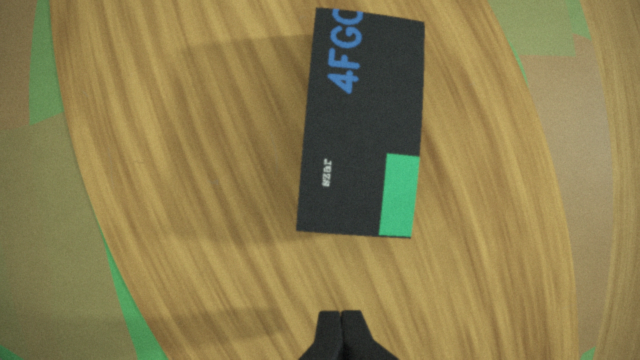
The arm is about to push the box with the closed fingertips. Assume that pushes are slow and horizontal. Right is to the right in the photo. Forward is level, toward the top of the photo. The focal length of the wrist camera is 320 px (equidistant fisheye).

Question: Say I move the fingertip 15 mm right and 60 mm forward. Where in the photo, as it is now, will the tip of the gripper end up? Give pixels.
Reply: (383, 173)

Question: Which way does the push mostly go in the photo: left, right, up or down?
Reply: up

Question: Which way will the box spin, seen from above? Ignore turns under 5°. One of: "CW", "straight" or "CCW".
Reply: CCW

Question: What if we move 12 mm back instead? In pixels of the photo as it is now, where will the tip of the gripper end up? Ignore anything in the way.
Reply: (339, 346)

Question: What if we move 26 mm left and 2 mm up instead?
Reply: (273, 325)

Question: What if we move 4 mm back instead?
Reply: (339, 332)
